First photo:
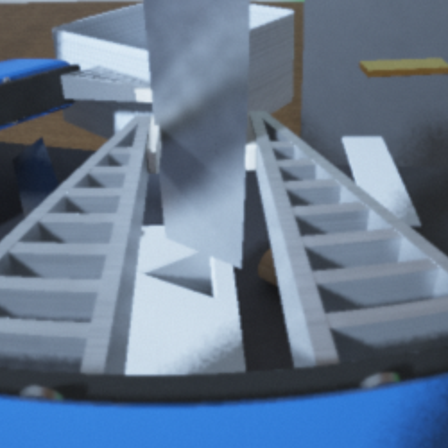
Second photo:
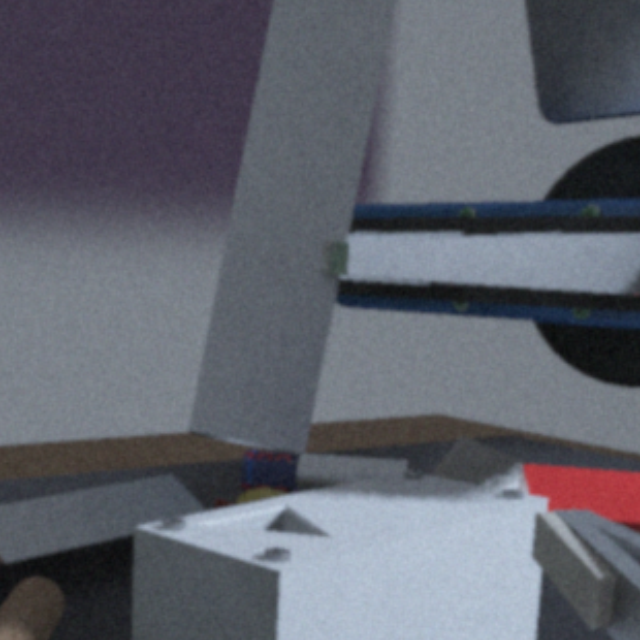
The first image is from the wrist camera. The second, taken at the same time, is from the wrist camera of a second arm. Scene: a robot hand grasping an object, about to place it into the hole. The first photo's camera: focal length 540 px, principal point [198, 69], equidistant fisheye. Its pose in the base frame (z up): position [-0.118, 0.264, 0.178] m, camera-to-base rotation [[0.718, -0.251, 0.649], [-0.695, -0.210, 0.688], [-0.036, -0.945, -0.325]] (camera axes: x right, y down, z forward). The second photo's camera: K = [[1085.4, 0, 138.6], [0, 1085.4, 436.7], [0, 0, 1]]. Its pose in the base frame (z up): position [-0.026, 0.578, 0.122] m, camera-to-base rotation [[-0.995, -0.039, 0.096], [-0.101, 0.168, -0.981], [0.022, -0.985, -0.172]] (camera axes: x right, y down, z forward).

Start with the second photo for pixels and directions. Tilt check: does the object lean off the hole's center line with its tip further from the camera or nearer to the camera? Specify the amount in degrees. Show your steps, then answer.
If it were straight, the object would be seen about 80° from end-on
It's seen about 90° from end-on
Its top leans 90 - 80 = 10° further from the camera, so its tip points nearer to the camera
Answer: nearer, 10°

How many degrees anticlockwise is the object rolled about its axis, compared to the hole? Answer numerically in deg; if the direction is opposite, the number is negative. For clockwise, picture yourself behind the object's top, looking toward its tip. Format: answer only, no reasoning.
-1

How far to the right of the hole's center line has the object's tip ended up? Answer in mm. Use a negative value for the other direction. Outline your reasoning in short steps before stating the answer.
Tip at [252, 446], hole at [271, 521]
Gap along the axis ≈ 14.1 mm
Pushed straight in, it lands at [249, 512]
Its miss has a component of 21.9 px to the left
Scale that way ≈ 4.89 px/mm
Offset = 21.9 / 4.89 = 4.5 mm
Answer: -4.5

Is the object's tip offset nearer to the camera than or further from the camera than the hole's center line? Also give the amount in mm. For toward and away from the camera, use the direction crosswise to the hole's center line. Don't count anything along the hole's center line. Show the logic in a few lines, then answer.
The second photo: tip at [252, 446], hole at [271, 521]
The first photo: tip at [213, 238], hole at [189, 270]
Let g be the gap along the axis, d the offset away from the second photo's camera, and s the offset to the right in the second photo
s ≈ -4.5 mm
In the second photo it looks 15.3 mm out along the axis: 0.97 g + 0.24 d = 15.3
In the first photo it looks 9.2 mm out along the axis: 0.76 g - 0.5 d - 0.41 s = 9.2
Solving: g = 14.1 mm, d = 6.7 mm
Answer: further, 6.7 mm
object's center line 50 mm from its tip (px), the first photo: [211, 99]
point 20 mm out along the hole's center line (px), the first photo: [185, 218]
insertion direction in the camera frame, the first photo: [0.04, 0.94, 0.33]
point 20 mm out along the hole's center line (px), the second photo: [275, 424]
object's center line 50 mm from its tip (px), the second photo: [299, 208]
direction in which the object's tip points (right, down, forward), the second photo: [-0.19, 0.98, 0.01]
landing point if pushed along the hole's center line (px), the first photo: [214, 273]

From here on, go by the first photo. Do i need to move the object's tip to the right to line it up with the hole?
no
